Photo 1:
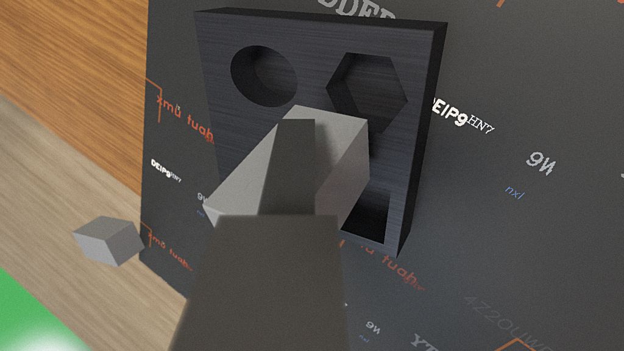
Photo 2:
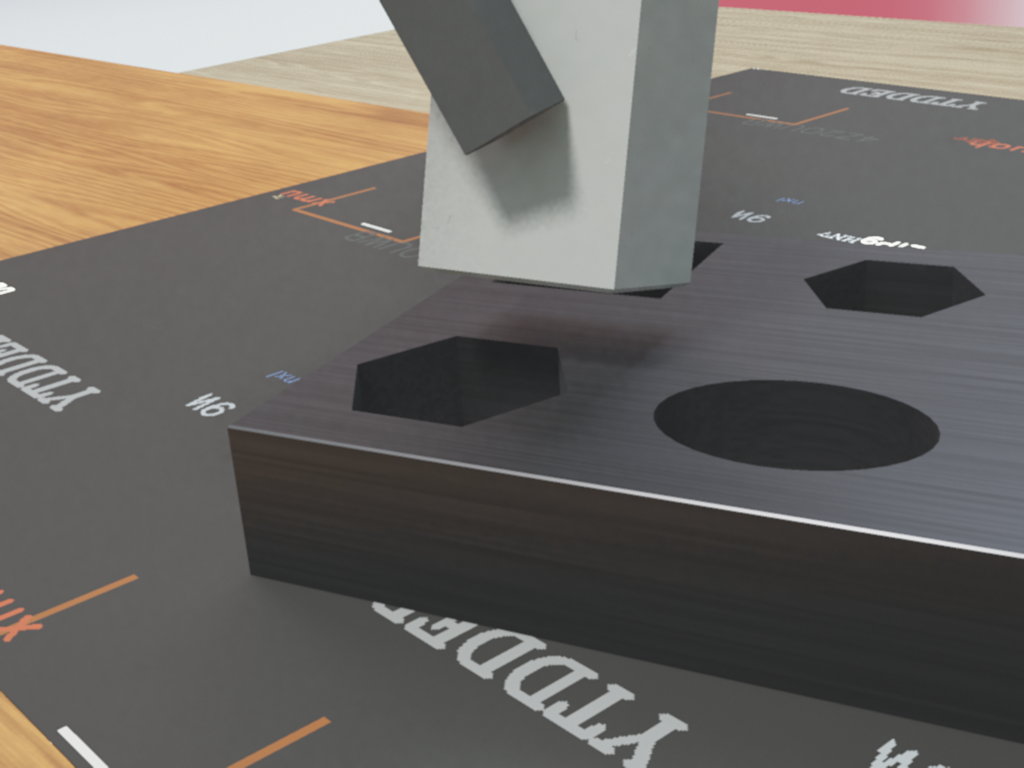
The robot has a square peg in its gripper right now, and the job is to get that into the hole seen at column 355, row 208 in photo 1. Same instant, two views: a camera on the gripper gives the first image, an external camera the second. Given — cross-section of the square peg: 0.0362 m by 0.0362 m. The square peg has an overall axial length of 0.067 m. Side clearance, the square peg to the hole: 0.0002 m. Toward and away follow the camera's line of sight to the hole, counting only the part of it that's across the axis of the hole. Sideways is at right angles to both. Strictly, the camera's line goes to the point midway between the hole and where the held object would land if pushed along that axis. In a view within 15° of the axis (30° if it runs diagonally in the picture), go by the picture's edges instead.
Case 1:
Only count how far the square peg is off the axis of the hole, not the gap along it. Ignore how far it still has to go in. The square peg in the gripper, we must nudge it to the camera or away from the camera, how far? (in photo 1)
Away from the camera, 31 mm.
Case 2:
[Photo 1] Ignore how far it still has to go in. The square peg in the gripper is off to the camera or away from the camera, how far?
To the camera, 31 mm.
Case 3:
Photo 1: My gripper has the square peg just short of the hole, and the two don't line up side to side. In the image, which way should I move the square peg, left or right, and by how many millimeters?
Right, 32 mm
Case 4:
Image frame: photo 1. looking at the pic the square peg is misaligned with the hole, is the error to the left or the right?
to the left
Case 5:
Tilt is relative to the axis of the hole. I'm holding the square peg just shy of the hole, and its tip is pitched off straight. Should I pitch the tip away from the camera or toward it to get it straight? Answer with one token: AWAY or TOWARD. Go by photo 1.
AWAY
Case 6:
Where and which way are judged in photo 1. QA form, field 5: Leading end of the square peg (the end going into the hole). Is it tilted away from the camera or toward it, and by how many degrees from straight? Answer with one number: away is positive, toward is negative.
-15°
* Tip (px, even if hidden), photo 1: (334, 142)
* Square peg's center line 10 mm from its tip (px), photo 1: (324, 155)
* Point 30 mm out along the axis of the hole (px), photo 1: (331, 239)
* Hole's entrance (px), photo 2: (609, 262)
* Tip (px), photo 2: (558, 278)
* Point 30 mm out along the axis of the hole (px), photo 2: (603, 118)
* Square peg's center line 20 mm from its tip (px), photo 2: (568, 164)
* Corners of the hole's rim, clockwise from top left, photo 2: (490, 282), (566, 230), (723, 243), (660, 298)
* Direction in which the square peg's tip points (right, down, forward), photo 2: [-0.08, 0.99, 0.15]
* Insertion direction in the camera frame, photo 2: [0.07, 0.92, 0.38]
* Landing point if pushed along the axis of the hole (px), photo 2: (561, 339)
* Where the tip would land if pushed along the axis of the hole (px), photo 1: (344, 133)
